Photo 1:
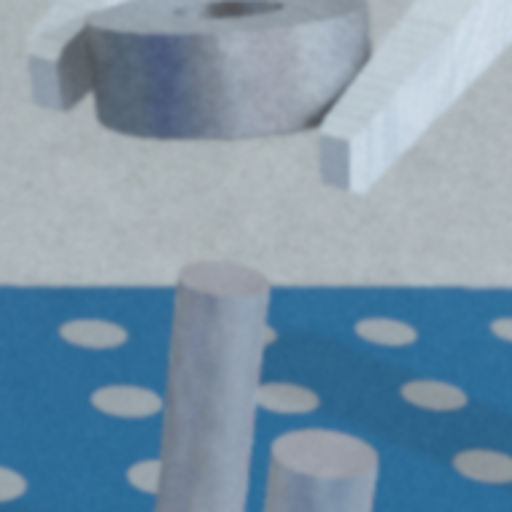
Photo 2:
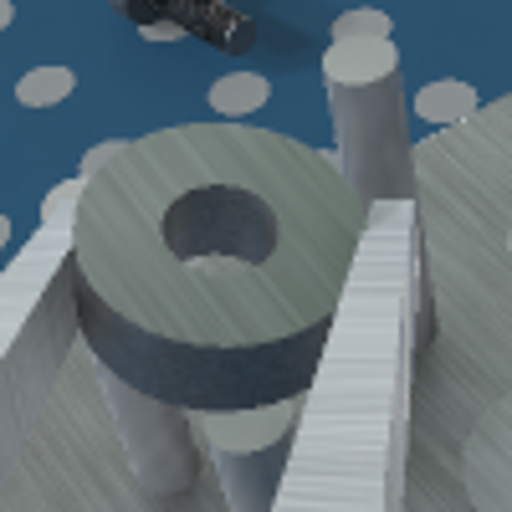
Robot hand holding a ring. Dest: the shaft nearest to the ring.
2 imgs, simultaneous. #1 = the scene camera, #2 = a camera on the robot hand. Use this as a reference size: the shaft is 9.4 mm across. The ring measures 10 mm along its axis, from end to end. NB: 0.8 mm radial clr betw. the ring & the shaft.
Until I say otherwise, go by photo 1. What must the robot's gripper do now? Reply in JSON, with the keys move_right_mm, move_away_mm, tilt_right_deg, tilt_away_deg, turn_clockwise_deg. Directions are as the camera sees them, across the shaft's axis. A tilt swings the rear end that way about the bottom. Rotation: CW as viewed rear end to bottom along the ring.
{"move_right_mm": 0.4, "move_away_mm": 0.2, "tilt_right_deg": 11, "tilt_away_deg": -6, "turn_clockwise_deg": 0}
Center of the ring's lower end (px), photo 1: [237, 110]
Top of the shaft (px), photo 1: [223, 278]
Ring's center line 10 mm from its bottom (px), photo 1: [227, 8]
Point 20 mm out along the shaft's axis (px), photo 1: [243, 92]
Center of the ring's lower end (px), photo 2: [217, 297]
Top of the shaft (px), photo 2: [246, 416]
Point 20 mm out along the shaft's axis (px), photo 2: [210, 287]
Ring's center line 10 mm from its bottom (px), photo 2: [220, 229]
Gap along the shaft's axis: 18.1 mm
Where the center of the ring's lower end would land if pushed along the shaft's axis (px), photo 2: [250, 414]
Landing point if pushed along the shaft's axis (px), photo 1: [219, 279]
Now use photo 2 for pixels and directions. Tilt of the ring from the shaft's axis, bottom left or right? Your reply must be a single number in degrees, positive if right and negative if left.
-11
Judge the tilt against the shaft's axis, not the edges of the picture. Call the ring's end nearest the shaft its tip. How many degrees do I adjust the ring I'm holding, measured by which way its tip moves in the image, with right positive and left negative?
11°
